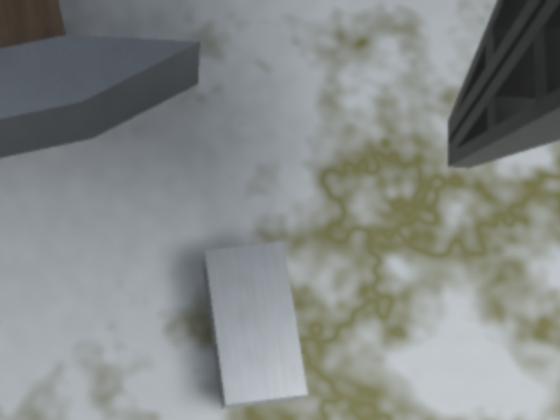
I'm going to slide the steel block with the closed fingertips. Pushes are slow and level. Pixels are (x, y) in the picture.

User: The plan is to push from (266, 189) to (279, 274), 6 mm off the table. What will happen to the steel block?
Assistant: It slides, and turns clockwise by about 15° (seen from above).
